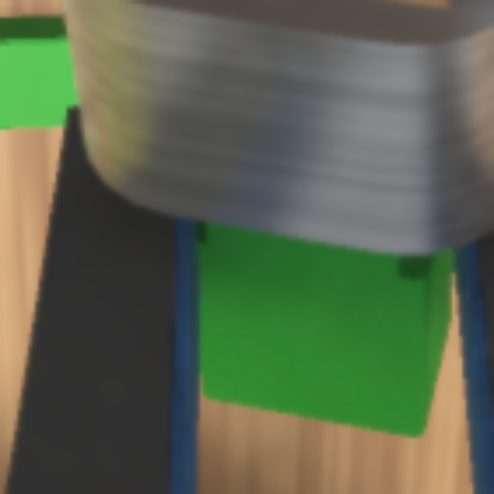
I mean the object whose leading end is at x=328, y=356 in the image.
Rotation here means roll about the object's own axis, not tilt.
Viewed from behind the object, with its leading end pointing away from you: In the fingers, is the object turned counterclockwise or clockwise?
Clockwise
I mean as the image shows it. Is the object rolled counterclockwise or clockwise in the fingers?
Clockwise
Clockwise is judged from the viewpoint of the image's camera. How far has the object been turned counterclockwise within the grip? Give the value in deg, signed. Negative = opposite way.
-15
